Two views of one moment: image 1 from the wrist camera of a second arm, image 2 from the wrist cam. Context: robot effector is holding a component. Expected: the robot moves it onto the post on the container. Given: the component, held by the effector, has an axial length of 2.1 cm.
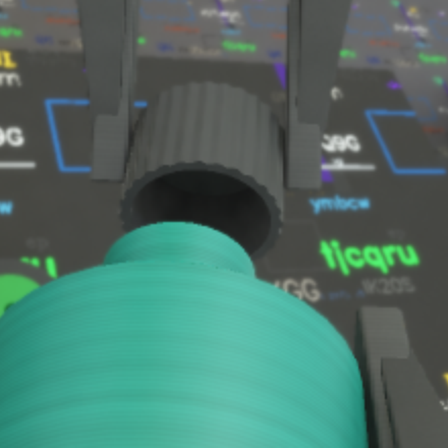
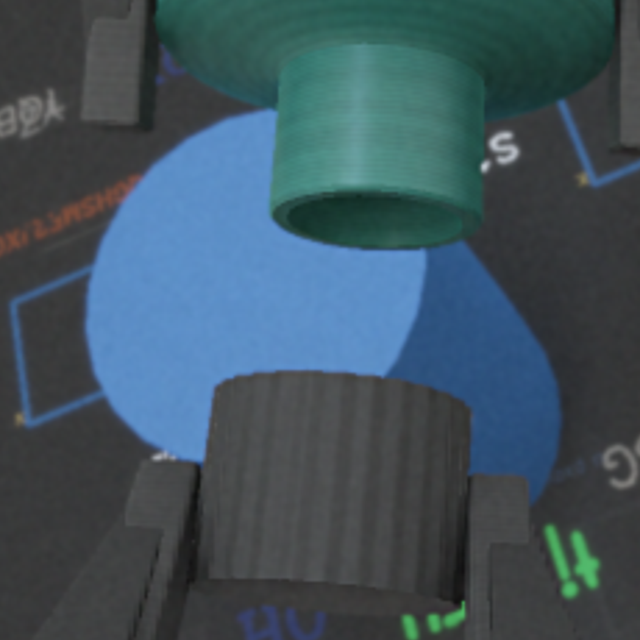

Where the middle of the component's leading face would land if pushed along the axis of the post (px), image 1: (194, 305)
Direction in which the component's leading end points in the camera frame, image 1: [-0.07, 0.57, -0.82]
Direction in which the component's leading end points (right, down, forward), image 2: [0.07, -0.88, 0.47]
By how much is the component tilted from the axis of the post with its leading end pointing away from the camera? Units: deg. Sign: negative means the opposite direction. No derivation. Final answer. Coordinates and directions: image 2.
3
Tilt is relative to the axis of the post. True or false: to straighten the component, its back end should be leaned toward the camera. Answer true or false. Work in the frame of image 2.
false
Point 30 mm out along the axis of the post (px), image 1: (189, 151)
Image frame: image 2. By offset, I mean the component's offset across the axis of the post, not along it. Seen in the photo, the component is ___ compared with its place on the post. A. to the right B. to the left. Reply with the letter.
B
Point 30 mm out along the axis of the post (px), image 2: (360, 488)
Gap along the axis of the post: 19.7 mm
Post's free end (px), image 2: (374, 222)
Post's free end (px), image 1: (178, 274)
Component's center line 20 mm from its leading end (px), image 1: (208, 142)
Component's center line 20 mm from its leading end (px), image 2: (325, 586)
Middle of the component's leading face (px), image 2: (342, 403)
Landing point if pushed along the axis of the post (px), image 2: (352, 239)
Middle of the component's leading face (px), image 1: (200, 219)
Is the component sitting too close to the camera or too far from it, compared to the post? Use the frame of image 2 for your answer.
Too far
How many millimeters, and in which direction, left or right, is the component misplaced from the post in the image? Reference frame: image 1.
3.1 mm, right
